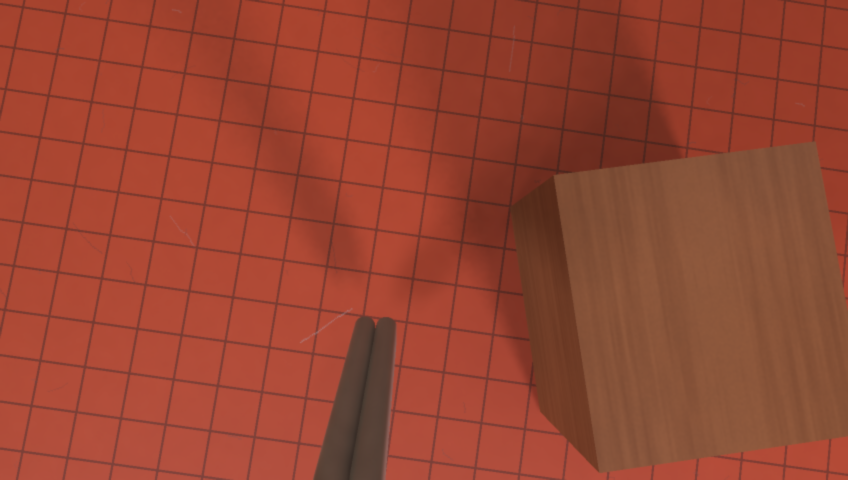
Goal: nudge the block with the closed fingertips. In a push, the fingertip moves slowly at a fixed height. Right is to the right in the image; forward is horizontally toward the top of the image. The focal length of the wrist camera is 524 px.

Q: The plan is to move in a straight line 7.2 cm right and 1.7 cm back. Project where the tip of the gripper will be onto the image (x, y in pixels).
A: [622, 390]

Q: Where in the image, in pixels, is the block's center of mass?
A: [655, 298]

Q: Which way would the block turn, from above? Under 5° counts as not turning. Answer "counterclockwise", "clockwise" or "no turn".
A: counterclockwise
